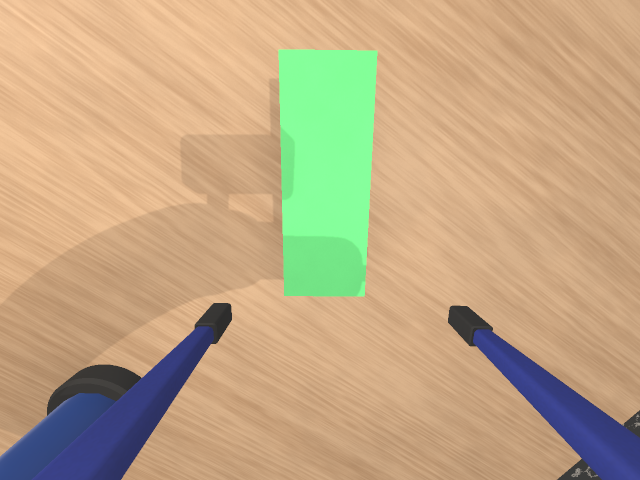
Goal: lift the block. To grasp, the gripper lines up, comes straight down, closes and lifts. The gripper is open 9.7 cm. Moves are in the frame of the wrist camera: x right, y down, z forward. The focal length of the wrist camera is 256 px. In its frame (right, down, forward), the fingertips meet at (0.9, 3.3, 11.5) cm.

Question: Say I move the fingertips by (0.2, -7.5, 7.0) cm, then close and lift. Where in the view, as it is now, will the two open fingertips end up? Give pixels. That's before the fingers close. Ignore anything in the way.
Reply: (268, 180) and (402, 182)

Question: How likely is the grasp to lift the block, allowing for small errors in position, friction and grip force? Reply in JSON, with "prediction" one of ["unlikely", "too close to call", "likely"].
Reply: {"prediction": "likely"}

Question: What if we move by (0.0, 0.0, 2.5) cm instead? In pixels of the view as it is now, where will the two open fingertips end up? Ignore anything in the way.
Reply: (248, 298) and (424, 300)

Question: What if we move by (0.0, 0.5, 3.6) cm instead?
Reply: (253, 303) and (417, 305)

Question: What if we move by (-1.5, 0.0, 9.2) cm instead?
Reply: (252, 279) and (372, 280)

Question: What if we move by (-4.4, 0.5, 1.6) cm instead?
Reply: (156, 311) and (346, 314)

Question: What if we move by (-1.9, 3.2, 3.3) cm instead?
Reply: (219, 351) and (387, 353)

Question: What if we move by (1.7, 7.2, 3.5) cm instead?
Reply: (281, 417) and (447, 418)

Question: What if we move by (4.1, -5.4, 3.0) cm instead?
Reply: (322, 202) and (494, 204)
